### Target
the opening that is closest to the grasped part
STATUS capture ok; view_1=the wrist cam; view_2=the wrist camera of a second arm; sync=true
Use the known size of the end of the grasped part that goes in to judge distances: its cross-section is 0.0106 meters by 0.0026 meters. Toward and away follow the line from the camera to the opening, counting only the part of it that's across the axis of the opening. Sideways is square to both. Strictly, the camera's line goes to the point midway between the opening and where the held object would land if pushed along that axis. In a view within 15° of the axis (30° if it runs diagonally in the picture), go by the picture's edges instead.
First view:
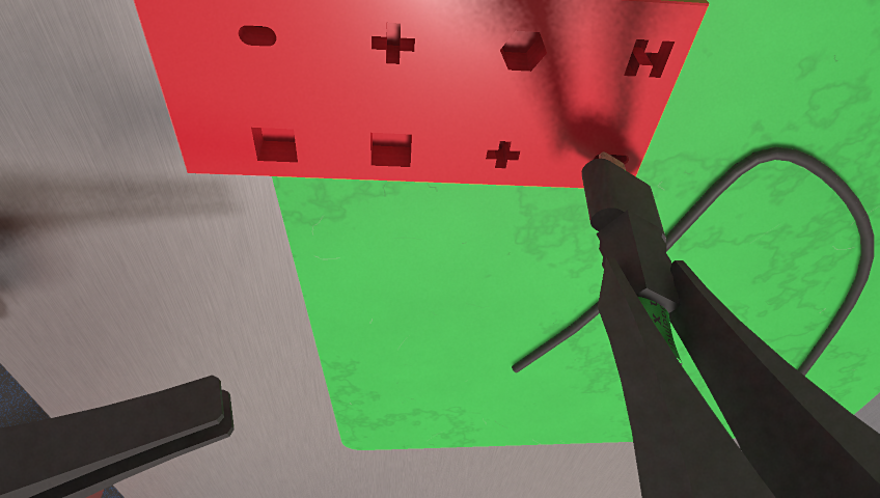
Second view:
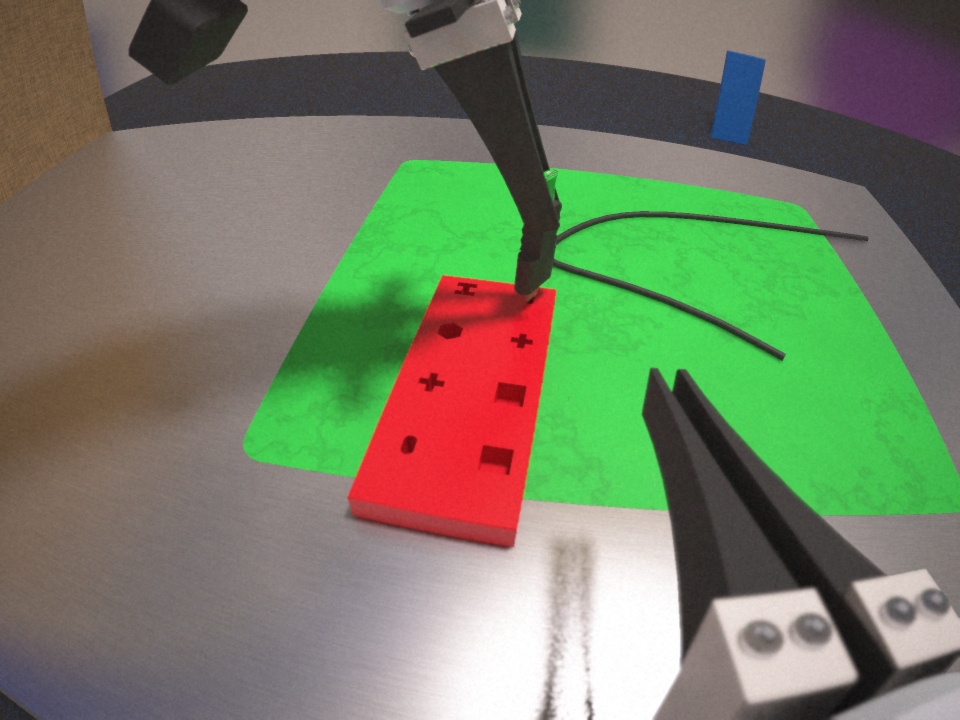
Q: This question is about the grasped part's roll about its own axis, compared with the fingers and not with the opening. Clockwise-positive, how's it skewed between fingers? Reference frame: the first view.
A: +32°
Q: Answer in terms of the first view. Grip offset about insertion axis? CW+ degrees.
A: +32°
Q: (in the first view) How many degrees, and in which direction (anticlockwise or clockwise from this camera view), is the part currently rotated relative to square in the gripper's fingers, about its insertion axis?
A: 32°, clockwise
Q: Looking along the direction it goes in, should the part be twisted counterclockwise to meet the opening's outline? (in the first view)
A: Yes.
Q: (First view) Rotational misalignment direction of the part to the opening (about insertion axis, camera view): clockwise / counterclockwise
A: clockwise
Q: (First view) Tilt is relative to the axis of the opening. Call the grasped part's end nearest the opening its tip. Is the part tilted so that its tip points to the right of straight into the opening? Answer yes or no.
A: yes
